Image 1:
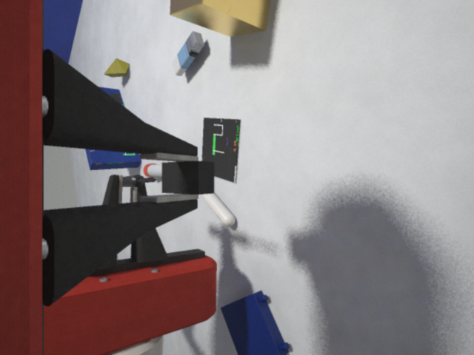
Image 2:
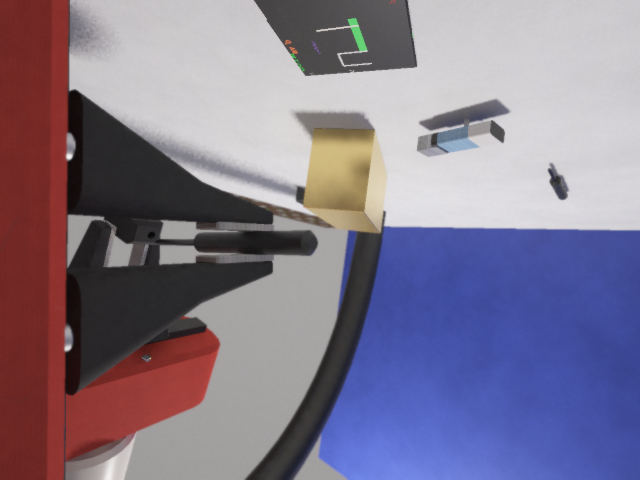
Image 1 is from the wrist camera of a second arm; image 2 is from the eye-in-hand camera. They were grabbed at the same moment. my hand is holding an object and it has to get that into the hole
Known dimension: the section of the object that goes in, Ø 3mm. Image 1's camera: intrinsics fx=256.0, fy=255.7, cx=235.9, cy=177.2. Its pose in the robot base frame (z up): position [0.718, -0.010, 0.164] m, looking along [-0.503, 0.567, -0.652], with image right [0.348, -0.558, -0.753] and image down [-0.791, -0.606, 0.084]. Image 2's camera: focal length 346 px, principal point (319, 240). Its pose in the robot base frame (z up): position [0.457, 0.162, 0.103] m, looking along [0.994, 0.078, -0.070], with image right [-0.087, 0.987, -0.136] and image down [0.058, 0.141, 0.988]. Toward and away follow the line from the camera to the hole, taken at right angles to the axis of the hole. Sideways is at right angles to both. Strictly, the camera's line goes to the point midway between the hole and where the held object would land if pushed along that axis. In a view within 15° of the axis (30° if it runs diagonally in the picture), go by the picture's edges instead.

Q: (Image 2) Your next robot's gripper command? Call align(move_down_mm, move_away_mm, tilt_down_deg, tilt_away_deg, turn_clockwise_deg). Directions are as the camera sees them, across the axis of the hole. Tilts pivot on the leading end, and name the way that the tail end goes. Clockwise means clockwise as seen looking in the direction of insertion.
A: align(-1.9, 2.4, 18, 12, 0)
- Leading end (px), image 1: (156, 179)
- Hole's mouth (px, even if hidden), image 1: (167, 174)
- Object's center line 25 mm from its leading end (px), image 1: (142, 180)
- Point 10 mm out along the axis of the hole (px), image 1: (155, 174)
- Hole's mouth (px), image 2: (151, 235)
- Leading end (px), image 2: (154, 242)
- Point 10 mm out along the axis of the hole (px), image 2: (162, 242)
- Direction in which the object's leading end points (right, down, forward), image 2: [-0.82, 0.00, 0.57]
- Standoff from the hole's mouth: 8.6 mm
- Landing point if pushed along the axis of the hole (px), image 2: (145, 235)
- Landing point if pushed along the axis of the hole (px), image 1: (166, 179)
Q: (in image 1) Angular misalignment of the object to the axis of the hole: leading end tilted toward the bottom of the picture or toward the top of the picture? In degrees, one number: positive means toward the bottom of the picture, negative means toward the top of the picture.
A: -2
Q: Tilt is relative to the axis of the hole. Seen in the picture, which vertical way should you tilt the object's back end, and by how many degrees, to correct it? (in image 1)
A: Up, 2°
